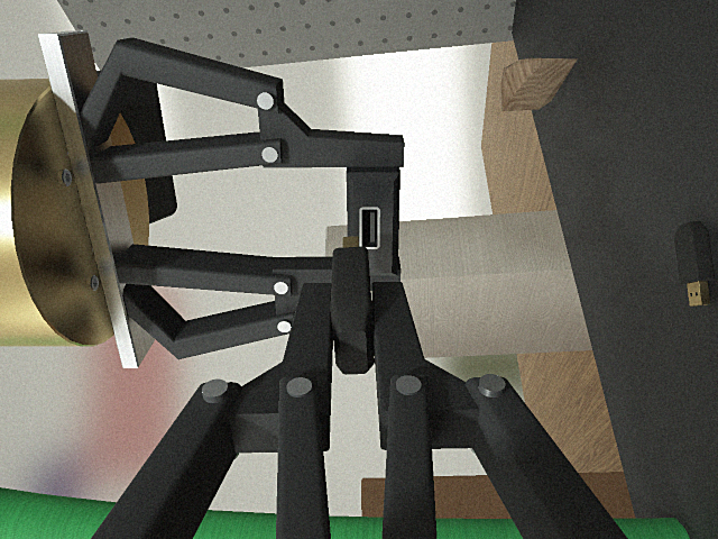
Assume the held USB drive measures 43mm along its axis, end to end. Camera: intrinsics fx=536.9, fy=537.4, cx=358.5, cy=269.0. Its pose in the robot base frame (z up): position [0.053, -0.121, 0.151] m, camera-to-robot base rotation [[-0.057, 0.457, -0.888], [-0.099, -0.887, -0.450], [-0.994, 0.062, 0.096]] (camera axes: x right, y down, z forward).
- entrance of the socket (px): (369, 228)
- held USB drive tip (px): (351, 254)
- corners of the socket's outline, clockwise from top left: (361, 209), (377, 209), (377, 246), (361, 247)
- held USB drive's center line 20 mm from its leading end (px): (352, 294)
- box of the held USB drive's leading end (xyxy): [342, 235, 360, 273]
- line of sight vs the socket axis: 23°
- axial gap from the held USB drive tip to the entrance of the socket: 12 mm
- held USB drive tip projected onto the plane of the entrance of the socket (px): (352, 238)
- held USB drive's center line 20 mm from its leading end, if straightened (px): (350, 288)
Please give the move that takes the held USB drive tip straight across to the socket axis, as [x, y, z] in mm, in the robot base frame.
[-0.2, 2.7, -5.4]
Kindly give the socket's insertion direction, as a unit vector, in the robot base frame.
[-1.00, 0.00, 0.05]
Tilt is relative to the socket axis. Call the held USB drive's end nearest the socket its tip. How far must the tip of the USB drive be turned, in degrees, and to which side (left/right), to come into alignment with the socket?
2 degrees, right
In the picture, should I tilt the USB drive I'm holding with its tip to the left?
No
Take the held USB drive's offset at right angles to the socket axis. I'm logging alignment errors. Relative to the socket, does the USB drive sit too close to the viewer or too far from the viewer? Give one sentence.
It sits too far from the viewer.
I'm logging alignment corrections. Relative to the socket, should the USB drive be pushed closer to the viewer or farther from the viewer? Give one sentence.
It should be pushed closer to the viewer.
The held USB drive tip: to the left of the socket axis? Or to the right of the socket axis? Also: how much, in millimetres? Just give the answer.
5 mm left
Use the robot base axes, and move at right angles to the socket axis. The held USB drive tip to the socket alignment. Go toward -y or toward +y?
+y
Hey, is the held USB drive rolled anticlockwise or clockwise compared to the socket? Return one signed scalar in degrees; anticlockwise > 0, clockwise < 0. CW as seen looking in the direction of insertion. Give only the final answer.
2
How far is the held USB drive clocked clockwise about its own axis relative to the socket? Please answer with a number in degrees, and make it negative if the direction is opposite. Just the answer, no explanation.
-2
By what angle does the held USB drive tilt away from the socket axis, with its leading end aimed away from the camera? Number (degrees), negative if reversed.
-5
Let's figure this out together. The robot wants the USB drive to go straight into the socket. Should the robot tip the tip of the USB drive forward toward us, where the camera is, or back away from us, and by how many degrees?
Back away from us, 5 degrees.
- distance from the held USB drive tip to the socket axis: 6 mm
